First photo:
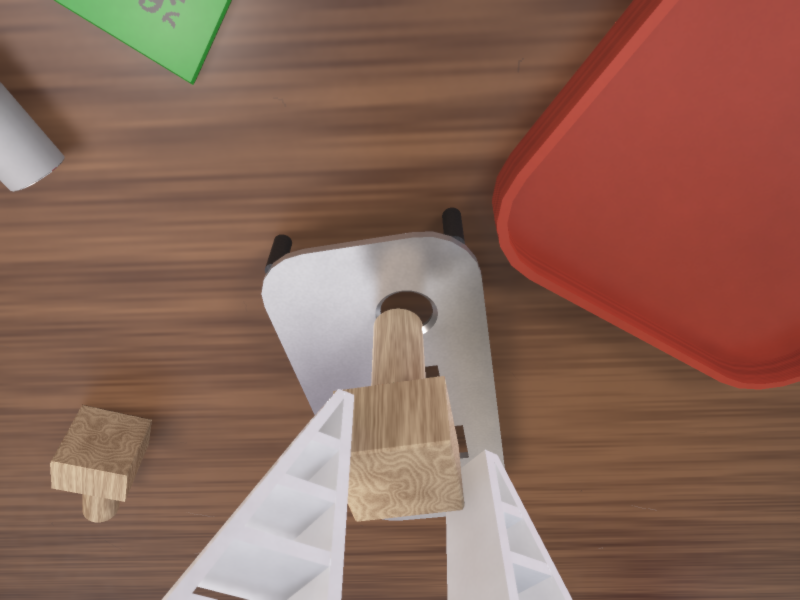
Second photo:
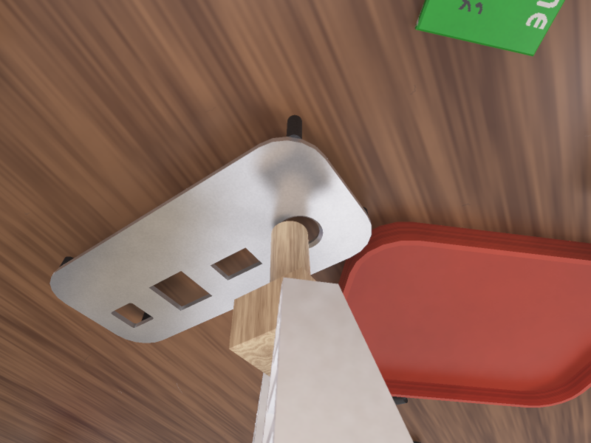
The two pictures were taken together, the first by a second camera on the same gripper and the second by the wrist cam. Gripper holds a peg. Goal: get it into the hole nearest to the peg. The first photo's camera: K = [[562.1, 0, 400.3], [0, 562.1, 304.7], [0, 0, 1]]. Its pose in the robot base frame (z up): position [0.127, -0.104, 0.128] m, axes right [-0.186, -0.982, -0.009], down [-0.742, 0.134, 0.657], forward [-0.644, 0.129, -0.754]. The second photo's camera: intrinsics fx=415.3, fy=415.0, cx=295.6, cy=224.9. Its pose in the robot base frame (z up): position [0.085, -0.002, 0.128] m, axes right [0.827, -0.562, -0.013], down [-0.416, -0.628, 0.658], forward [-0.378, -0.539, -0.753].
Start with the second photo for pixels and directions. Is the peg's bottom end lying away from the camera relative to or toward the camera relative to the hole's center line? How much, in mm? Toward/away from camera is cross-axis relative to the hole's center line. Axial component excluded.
toward, 0.8 mm
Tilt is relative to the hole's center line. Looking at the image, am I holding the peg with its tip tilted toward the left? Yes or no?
Yes
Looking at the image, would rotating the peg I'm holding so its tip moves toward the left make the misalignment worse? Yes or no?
Yes
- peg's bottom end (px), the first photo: [398, 327]
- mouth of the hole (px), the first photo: [406, 314]
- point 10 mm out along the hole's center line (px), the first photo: [406, 340]
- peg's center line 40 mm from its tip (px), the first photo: [399, 451]
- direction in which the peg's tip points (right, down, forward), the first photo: [-0.01, -0.63, 0.78]
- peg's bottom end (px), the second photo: [289, 234]
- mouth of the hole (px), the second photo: [299, 233]
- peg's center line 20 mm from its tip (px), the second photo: [290, 276]
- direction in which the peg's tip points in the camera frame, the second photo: [-0.03, -0.66, 0.75]
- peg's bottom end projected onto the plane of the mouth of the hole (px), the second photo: [289, 231]
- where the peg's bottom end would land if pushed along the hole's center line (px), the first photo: [398, 323]
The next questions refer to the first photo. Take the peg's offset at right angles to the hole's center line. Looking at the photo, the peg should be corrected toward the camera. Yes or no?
Yes
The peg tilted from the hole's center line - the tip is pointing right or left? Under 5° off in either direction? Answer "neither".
neither
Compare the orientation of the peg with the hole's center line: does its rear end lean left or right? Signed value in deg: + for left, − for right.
-1
